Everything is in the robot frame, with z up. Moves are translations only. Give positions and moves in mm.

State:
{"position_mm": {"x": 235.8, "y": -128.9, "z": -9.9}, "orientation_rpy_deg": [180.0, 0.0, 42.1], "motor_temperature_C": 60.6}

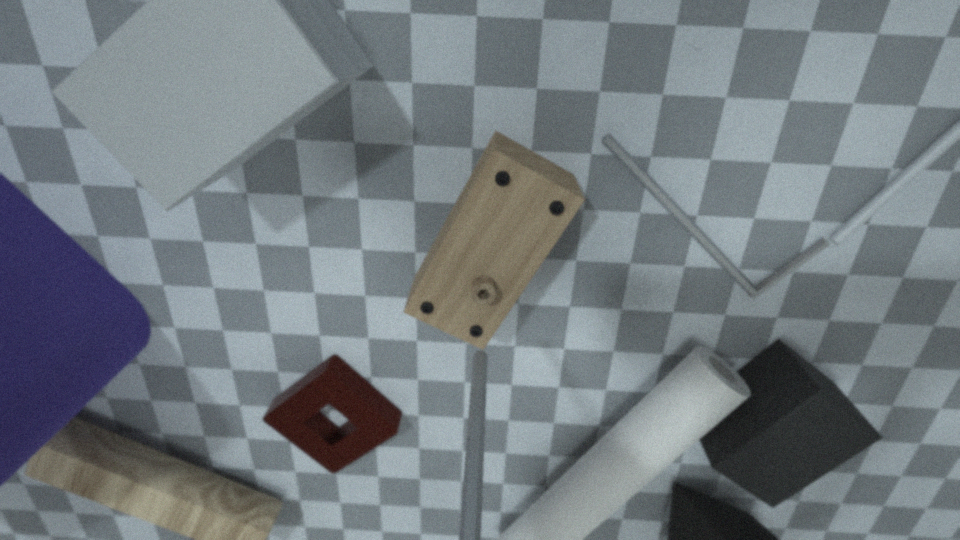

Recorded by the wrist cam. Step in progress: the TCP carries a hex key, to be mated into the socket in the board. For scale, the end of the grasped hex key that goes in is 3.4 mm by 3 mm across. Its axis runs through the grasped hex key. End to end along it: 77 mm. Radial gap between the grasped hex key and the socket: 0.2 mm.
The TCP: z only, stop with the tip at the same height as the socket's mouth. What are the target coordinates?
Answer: {"x": 235.8, "y": -128.9, "z": -38.4}
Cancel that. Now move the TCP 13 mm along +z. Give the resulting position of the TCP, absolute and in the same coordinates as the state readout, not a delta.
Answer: {"x": 235.8, "y": -128.9, "z": 3.1}
